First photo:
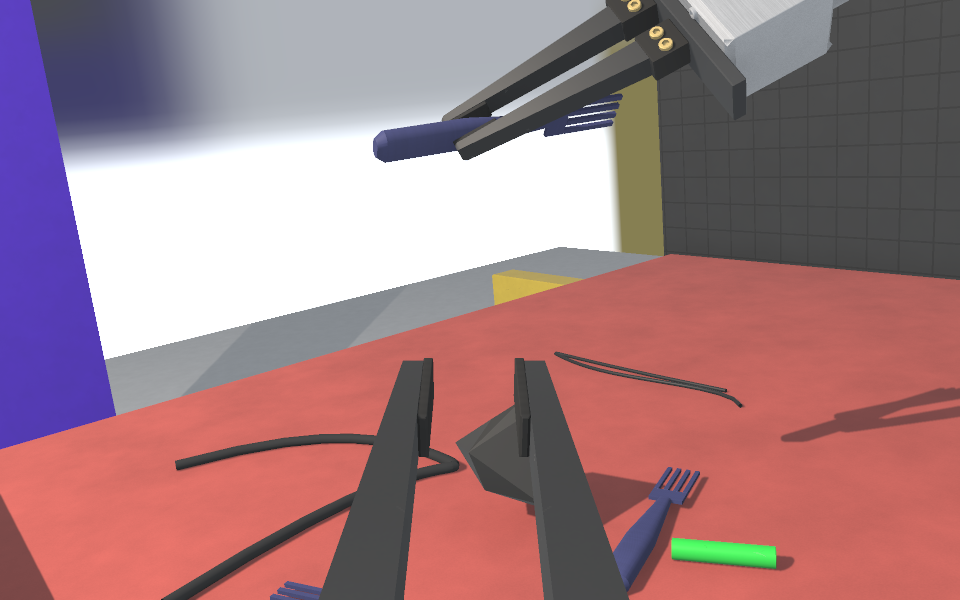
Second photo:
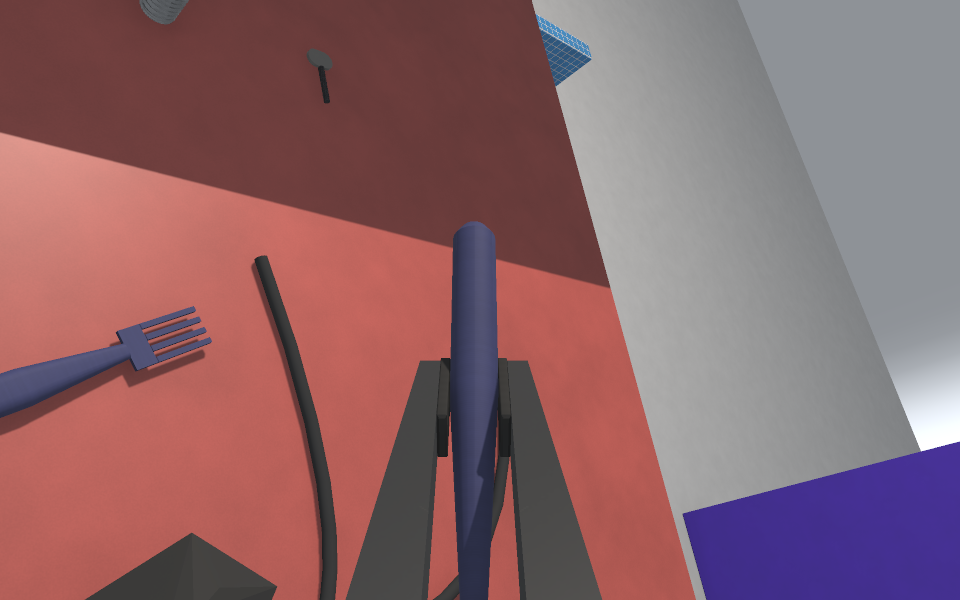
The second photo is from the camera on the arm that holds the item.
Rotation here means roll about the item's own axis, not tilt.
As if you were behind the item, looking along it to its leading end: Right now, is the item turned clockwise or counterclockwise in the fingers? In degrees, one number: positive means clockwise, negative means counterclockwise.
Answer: 1.4

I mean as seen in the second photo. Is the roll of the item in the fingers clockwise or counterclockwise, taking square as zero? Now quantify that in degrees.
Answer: 1.4° clockwise

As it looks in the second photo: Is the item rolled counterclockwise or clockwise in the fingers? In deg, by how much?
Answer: 1.4° clockwise
